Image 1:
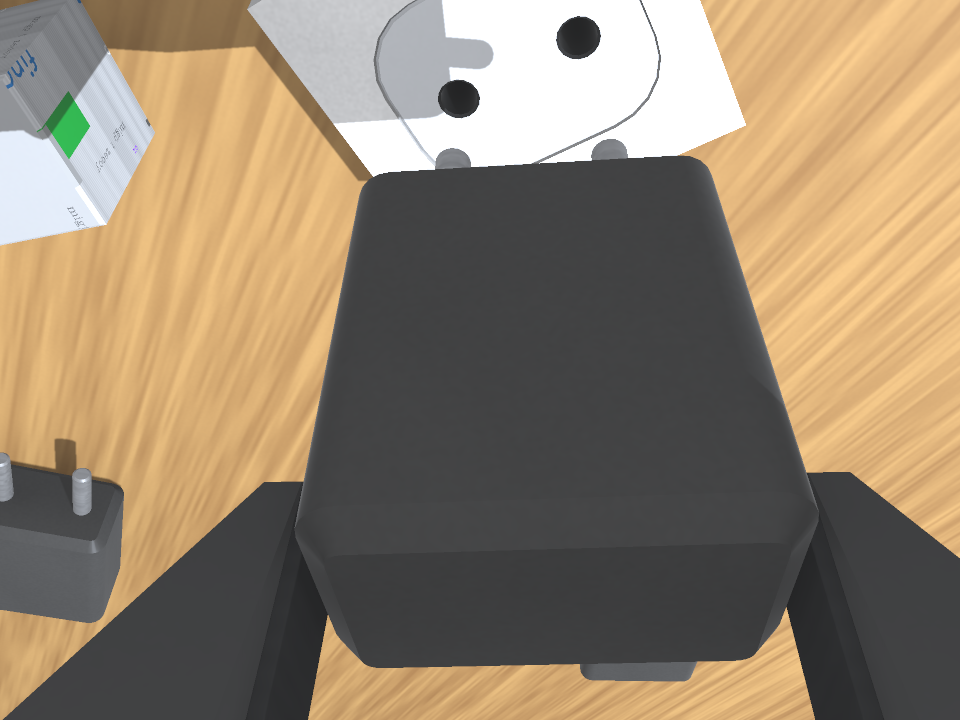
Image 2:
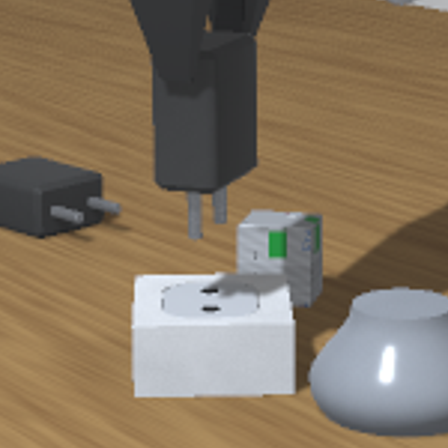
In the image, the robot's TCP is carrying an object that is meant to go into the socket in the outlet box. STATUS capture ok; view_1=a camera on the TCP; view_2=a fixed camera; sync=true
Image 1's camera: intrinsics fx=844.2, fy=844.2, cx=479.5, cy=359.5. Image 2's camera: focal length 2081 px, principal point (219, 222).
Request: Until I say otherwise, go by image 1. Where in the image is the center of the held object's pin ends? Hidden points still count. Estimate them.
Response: (530, 156)
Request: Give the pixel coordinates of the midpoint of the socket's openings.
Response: (517, 69)
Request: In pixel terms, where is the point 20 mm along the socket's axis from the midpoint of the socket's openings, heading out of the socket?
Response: (520, 145)
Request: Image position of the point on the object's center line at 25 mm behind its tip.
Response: (537, 291)
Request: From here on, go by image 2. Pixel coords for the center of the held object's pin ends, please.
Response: (207, 230)
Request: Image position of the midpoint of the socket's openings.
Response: (210, 299)
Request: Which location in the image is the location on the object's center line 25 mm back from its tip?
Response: (206, 152)
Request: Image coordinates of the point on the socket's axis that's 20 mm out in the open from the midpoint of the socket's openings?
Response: (209, 238)
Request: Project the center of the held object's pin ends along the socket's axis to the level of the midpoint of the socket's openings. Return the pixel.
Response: (209, 300)
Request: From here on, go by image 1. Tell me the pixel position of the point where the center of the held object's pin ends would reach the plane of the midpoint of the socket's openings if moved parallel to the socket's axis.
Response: (525, 68)
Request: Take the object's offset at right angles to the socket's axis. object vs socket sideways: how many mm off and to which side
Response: 1 mm, right
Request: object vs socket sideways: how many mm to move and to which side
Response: 1 mm, left
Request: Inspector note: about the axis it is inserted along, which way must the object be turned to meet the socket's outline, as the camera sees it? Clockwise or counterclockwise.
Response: counterclockwise
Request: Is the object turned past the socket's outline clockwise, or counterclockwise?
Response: clockwise
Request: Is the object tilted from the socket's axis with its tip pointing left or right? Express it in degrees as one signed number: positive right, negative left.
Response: 0
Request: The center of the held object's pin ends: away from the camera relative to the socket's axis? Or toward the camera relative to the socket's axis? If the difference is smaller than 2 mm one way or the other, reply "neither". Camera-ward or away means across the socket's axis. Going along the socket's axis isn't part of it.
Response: neither
